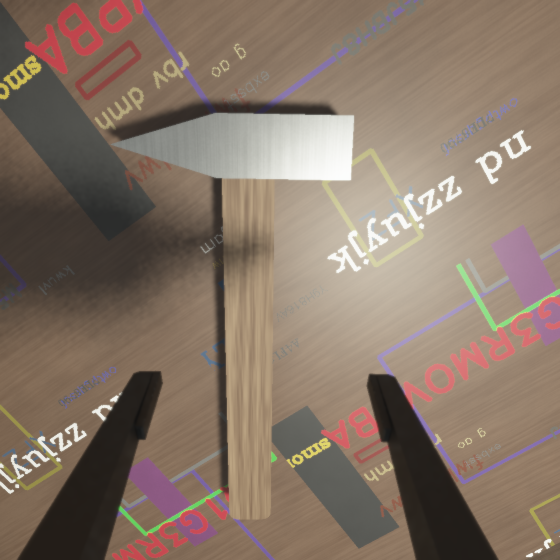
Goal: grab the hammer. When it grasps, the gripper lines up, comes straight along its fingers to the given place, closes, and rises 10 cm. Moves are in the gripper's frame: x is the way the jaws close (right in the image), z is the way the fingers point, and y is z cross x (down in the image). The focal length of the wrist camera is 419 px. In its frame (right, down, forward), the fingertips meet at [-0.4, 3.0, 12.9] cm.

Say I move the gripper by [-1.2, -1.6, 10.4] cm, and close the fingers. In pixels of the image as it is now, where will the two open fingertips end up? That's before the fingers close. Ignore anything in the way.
[180, 203] and [307, 206]

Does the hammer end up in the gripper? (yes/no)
no

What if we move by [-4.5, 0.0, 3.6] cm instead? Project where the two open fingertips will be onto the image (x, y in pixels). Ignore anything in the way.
[64, 306] and [232, 309]

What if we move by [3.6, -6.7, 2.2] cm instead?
[288, 137] and [518, 144]

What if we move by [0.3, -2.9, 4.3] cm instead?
[189, 232] and [363, 236]
